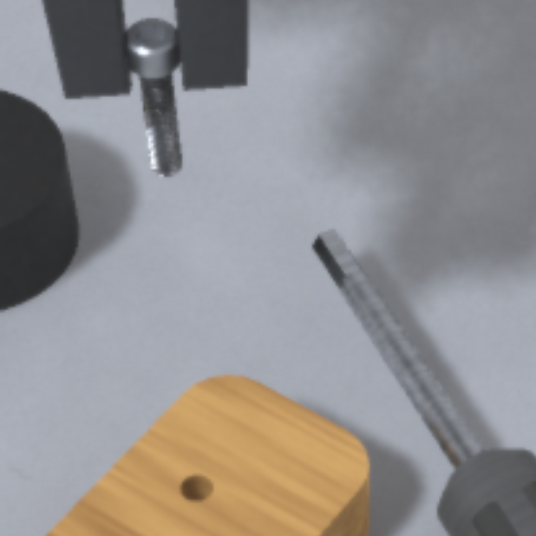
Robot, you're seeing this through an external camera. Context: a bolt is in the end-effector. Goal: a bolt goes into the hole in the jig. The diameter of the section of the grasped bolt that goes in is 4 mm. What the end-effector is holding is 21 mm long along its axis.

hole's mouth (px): (196, 488)
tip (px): (166, 166)
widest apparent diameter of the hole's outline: 33 px
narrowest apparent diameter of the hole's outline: 26 px
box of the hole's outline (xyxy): [180, 474, 213, 501]
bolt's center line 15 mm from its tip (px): (155, 72)
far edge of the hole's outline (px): (195, 475)
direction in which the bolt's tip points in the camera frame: [-0.02, 0.57, 0.82]
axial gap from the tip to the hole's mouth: 41 mm
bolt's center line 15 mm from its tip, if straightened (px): (155, 72)
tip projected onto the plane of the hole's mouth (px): (192, 380)

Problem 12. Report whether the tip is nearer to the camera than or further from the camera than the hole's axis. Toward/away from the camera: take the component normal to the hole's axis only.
further

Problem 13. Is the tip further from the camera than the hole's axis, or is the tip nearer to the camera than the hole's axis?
further

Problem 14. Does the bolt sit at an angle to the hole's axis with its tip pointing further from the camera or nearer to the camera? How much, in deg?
0°
